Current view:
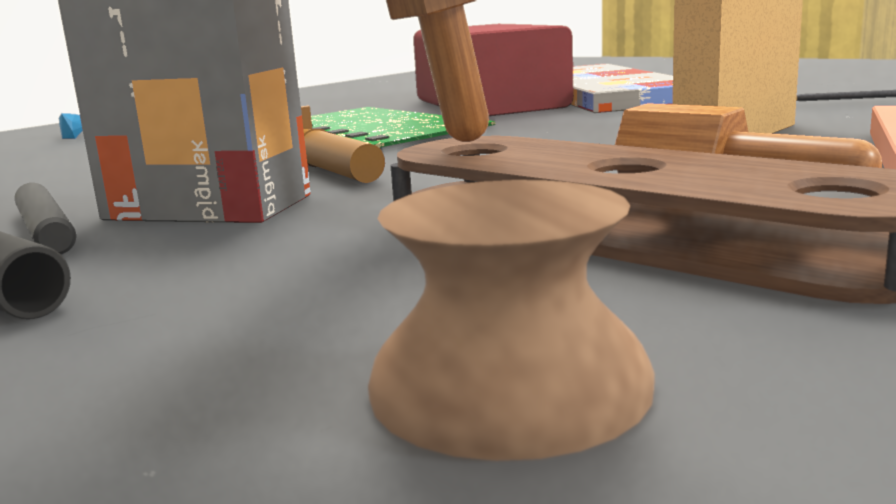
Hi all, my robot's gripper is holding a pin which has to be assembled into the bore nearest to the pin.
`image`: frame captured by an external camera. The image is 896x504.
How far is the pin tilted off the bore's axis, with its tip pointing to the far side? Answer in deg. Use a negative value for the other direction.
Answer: 5
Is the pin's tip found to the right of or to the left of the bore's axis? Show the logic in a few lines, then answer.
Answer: Tip at [471, 140], bore at [474, 149]
Gap along the axis ≈ 2.1 mm
Pushed straight in, it lands at [471, 148]
Its miss has a component of 2.7 px left
Scale that way ≈ 3.9 px/mm
Offset = 2.7 / 3.9 = 0.7 mm
Answer: Left
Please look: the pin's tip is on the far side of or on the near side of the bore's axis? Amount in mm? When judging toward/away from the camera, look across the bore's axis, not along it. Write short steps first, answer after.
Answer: Tip at [471, 140], bore at [474, 149]
Gap along the axis ≈ 2.1 mm
Pushed straight in, it lands at [471, 148]
Its miss has a component of 1.1 px to the far side
Scale that way ≈ 0.71 px/mm
Offset = 1.1 / 0.71 = 1.5 mm
Answer: Far side, 1.5 mm
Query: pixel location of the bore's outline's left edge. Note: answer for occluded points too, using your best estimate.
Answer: [446, 150]
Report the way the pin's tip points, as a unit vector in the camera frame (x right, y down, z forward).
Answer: [0.24, 0.90, 0.36]
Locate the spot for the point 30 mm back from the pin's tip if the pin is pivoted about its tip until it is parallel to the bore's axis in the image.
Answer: [464, 19]
